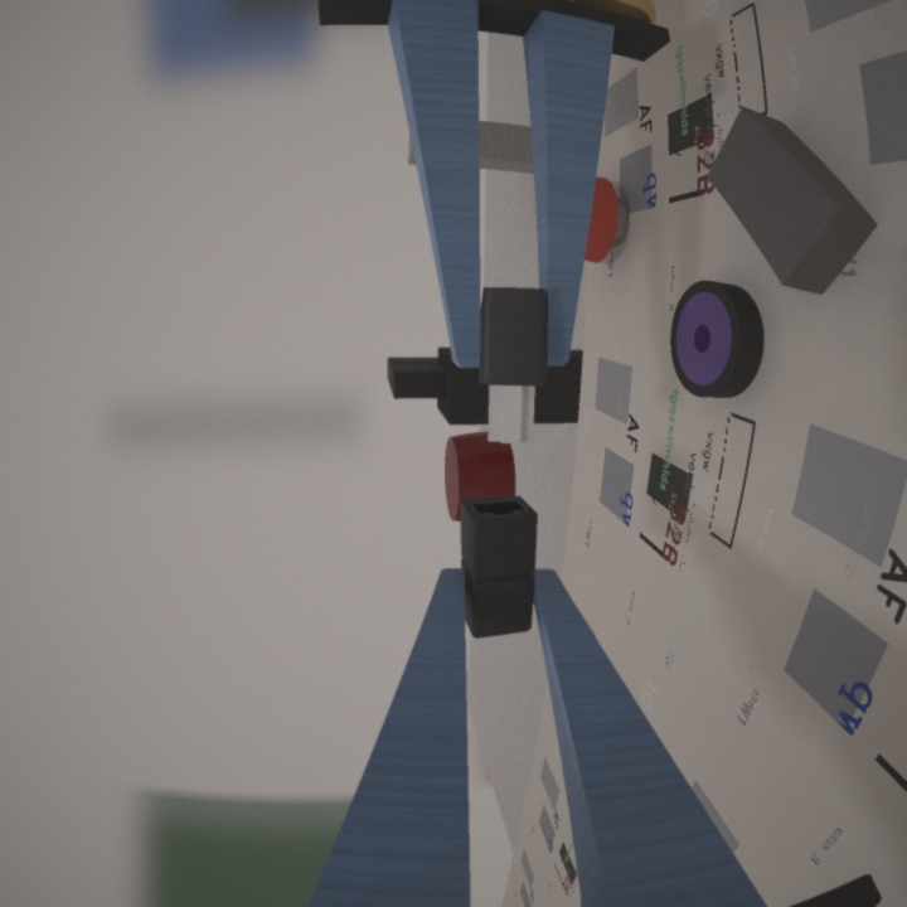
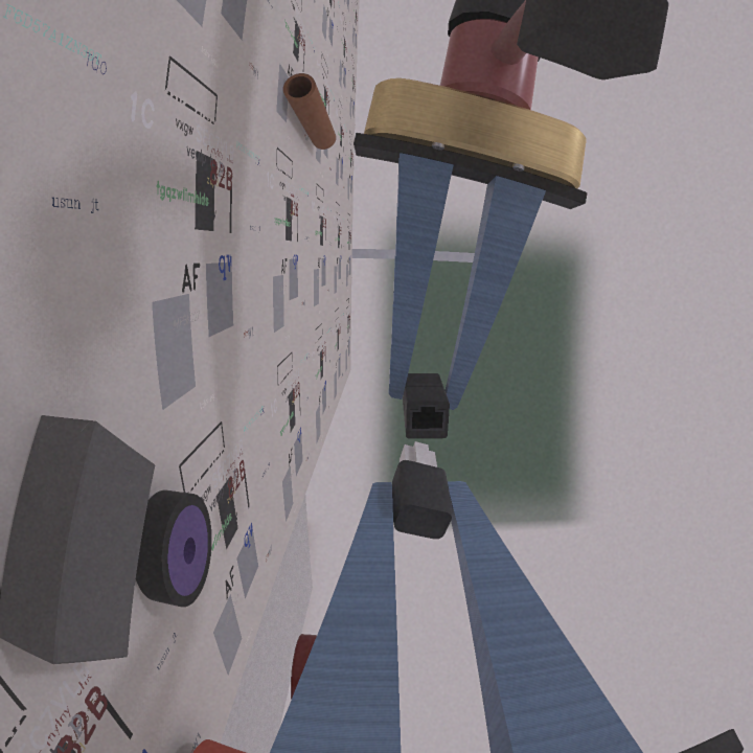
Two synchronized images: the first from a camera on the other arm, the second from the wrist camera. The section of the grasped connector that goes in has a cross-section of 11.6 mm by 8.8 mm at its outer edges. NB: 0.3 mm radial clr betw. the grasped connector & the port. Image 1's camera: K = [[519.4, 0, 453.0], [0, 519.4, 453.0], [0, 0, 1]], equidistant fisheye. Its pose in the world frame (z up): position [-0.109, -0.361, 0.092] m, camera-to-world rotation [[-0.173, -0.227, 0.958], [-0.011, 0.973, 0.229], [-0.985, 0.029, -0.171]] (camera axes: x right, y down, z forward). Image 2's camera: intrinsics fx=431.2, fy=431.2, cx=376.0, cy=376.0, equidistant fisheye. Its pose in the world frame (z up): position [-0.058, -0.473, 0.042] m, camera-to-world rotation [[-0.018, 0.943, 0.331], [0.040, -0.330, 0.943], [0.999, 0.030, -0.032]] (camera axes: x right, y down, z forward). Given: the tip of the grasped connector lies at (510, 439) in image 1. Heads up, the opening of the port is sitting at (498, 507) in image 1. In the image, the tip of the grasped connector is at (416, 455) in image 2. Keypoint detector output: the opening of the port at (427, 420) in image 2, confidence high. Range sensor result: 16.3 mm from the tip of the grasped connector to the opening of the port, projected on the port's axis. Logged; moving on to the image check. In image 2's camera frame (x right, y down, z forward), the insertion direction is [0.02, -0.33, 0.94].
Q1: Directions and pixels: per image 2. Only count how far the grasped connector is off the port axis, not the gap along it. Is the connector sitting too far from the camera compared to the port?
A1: Yes
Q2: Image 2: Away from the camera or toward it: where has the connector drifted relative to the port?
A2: Away from it
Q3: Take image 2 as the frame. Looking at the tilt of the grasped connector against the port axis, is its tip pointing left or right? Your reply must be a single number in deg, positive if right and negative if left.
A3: 1
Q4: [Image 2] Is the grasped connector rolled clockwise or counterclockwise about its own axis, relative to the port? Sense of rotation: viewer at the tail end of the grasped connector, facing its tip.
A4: Clockwise
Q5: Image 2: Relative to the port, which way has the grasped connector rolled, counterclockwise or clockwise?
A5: Clockwise
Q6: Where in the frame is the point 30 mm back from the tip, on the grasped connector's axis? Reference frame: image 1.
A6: (512, 326)
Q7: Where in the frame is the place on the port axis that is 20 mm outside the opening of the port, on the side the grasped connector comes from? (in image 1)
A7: (499, 431)
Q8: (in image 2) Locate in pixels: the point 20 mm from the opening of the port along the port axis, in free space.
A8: (432, 444)
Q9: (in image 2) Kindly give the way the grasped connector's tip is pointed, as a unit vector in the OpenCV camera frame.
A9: [0.04, -0.33, 0.94]
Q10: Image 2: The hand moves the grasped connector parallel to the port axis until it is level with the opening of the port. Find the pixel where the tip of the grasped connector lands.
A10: (414, 435)
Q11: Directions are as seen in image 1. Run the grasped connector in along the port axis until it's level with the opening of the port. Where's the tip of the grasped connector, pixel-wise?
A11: (509, 497)
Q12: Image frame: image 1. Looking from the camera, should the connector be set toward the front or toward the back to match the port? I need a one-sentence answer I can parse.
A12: It should be set toward the front.
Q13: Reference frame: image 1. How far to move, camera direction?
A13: 8 mm toward the camera.
